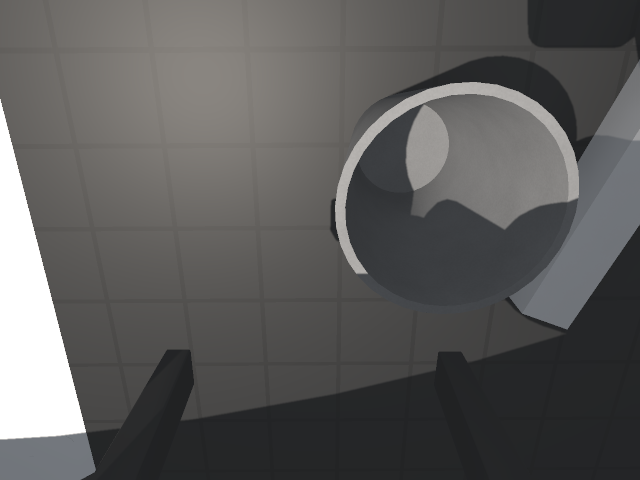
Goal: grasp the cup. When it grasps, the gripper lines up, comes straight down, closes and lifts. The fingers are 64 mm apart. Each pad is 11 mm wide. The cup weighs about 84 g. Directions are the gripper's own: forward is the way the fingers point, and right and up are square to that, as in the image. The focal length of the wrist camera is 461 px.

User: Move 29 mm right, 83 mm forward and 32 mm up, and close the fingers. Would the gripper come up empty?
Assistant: No

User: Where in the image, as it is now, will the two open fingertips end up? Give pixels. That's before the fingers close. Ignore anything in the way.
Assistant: (309, 171) and (467, 173)
